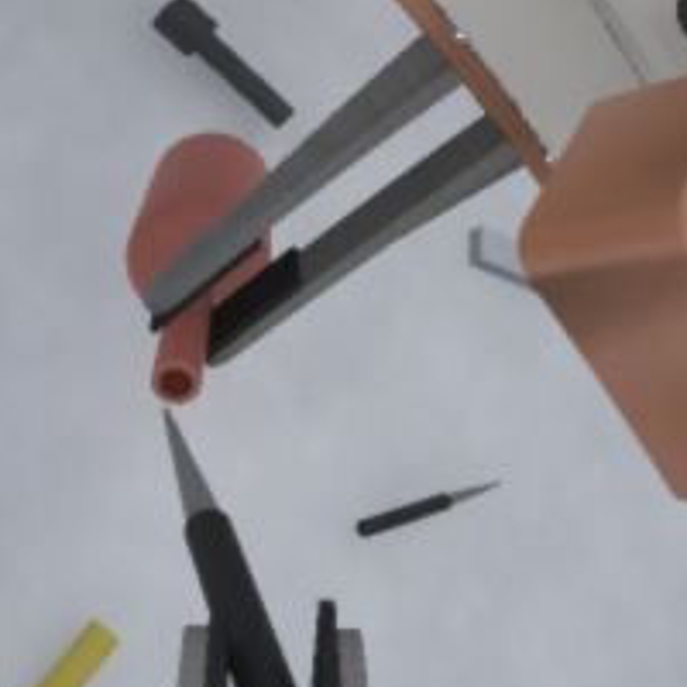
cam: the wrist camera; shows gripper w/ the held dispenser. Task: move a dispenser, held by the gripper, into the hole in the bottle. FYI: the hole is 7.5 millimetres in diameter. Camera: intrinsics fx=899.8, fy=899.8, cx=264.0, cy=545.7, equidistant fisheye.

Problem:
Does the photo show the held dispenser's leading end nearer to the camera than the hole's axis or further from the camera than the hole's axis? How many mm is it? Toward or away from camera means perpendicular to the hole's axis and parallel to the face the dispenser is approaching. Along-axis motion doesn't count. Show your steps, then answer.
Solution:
Leading end at (165, 409), hole at (175, 383)
Gap along the axis ≈ 10.4 mm
Pushed straight in, it lands at (170, 384)
Its miss has a component of 2.0 px further from the camera
Scale that way ≈ 3.84 px/mm
Offset = 2.0 / 3.84 = 0.5 mm
=> 0.5 mm further

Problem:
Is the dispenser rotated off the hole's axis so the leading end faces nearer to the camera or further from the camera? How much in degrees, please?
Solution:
4 deg further

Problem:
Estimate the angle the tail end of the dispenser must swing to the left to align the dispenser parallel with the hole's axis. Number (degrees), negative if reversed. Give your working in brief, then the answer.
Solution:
Leading end at (165, 409)
50 mm back along its center line: (219, 560)
If it were straight, that would be at (137, 570)
The difference has a component of 78.6 px to the right
At about 5.91 px/mm, that's 78.6 / 5.91 = 13.3 mm
Its tail end leans asin(13.3 / 50) = 15° that way, so its leading end points to the left
=> 15

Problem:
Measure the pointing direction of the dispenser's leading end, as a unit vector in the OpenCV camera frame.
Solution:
[-0.27, -0.63, 0.73]

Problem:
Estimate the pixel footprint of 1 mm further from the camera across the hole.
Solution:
3.8

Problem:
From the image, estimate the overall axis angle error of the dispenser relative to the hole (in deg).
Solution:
16
